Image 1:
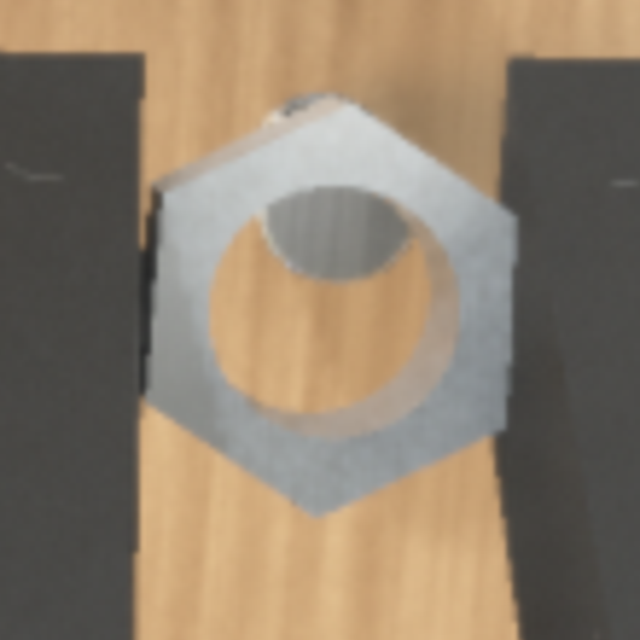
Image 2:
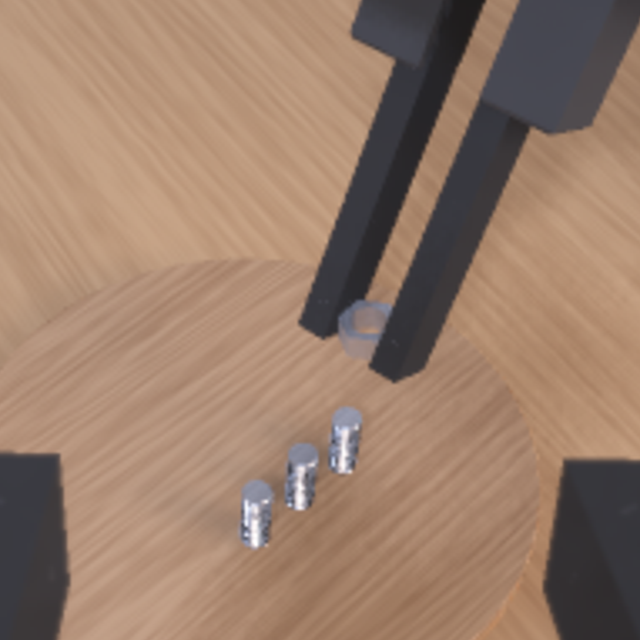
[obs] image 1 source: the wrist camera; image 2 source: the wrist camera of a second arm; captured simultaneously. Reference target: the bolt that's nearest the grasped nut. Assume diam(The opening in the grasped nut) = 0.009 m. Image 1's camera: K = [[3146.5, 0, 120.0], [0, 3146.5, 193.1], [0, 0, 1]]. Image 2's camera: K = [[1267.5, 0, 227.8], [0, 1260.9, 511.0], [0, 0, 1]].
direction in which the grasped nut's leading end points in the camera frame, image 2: [0.07, 0.60, 0.80]
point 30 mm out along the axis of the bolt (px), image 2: (358, 337)
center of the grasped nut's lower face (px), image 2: (368, 340)
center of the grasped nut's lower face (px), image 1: (310, 293)
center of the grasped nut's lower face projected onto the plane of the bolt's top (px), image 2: (356, 422)
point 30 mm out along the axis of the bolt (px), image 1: (383, 285)
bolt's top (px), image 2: (347, 417)
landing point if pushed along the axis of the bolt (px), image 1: (281, 208)
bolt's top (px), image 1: (340, 203)
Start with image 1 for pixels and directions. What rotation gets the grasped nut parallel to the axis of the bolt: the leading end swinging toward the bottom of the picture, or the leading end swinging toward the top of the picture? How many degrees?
2 degrees up
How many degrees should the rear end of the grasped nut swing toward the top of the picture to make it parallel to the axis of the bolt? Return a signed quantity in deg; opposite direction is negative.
-2
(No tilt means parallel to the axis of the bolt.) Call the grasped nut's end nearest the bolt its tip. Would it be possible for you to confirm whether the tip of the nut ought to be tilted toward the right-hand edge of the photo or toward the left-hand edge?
It ought to be tilted toward the right-hand edge.
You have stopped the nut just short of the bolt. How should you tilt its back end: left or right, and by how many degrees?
Left, 5°
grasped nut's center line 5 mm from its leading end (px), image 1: (328, 307)
